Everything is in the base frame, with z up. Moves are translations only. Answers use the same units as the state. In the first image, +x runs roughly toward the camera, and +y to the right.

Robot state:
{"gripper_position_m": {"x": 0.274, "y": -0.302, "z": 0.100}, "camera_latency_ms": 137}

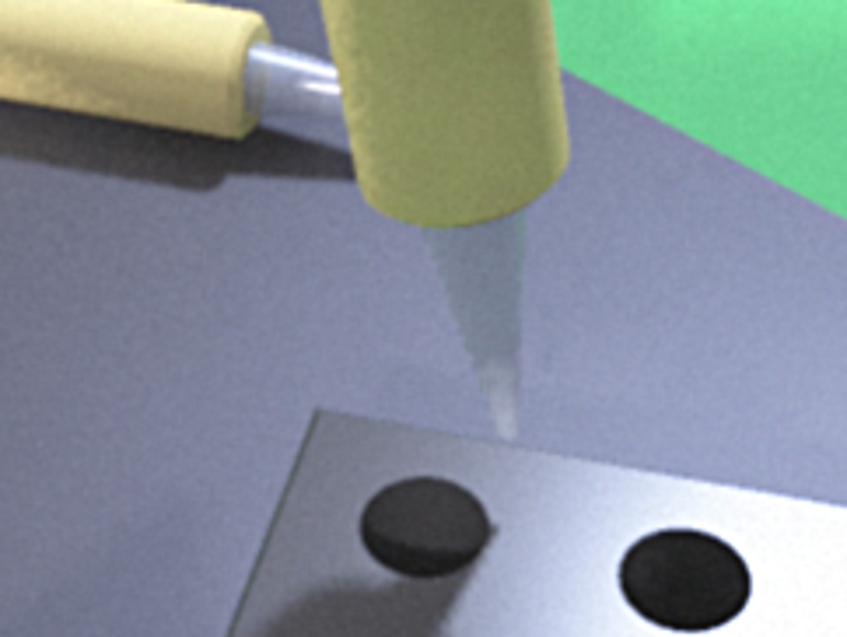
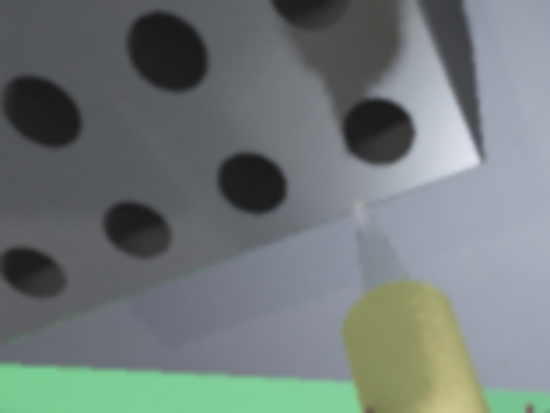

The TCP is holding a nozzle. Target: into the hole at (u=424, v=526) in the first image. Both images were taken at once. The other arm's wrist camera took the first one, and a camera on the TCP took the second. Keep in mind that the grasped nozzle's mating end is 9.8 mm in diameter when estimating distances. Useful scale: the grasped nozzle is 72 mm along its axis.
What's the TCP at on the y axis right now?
-0.302
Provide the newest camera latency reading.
137 ms
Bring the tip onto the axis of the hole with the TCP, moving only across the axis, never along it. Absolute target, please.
{"x": 0.279, "y": -0.309, "z": 0.100}
